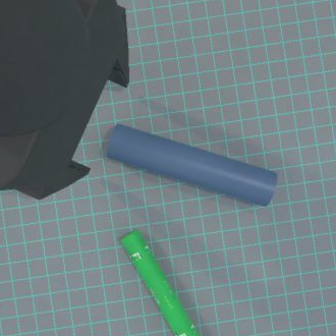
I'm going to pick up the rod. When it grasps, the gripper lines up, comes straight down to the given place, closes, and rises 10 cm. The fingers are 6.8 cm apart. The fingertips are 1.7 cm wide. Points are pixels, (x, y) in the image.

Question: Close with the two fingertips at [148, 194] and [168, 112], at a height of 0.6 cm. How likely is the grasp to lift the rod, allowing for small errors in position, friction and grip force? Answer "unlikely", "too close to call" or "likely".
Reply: likely
